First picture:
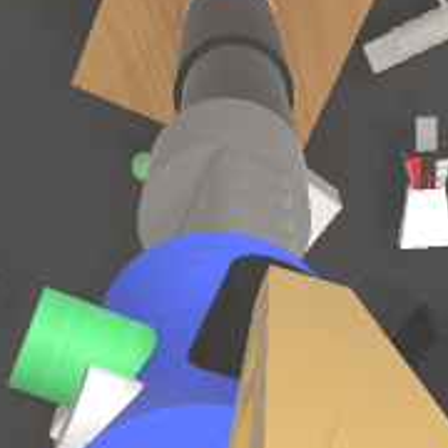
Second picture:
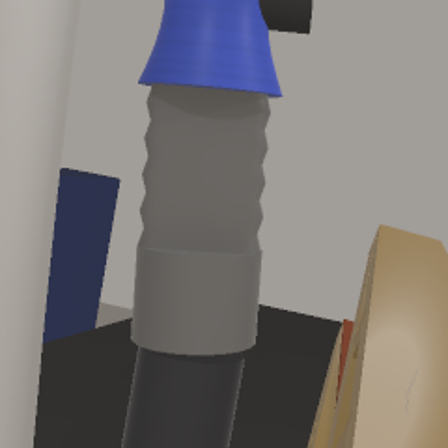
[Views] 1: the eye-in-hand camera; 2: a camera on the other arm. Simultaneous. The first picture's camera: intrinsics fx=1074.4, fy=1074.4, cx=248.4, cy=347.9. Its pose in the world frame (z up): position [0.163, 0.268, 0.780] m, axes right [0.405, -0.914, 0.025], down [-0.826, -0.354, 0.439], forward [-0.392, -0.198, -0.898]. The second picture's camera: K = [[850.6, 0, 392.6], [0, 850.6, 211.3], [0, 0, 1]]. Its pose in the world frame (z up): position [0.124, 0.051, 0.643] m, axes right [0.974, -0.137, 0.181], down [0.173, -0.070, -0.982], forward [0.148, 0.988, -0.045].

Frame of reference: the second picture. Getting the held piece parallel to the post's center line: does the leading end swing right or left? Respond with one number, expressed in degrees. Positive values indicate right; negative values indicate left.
-5.8
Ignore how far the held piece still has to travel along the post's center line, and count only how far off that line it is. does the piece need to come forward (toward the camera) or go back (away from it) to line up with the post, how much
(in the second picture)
forward, 2 mm
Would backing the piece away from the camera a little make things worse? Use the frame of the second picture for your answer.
Yes
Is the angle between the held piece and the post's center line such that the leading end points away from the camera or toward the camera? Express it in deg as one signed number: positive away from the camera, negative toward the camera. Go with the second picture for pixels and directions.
0.4
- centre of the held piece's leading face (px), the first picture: [227, 173]
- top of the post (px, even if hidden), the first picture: [238, 174]
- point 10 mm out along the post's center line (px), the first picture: [239, 192]
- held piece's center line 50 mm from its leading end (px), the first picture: [219, 315]
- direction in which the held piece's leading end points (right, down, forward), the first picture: [0.01, -0.52, 0.85]
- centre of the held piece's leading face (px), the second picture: [194, 340]
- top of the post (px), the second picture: [192, 349]
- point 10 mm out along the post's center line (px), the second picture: [200, 305]
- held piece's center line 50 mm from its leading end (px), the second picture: [209, 119]
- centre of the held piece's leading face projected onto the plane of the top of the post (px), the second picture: [193, 347]
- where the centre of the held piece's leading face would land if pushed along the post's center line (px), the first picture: [227, 171]
